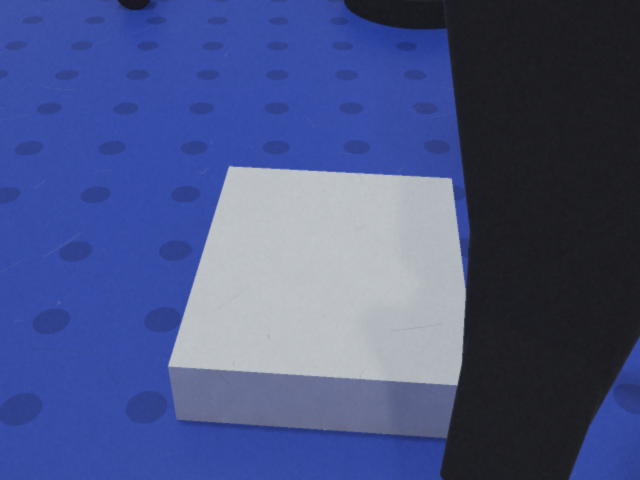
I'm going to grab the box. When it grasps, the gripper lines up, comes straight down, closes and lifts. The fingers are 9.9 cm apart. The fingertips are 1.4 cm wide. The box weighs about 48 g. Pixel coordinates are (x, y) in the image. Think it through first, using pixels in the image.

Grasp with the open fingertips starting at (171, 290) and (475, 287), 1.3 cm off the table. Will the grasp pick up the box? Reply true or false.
Way in: clear.
The fingers overlap it by 1.0 cm from their tips.
Width at the pads: 8.4 cm
Once gripped, the pads press on it about 5° from head-on.
Weight: about 48 g
Center of mass: (331, 284), 0.4 cm horizontally from the middle of where it's gripped
The pads can hold that.
Answer: true
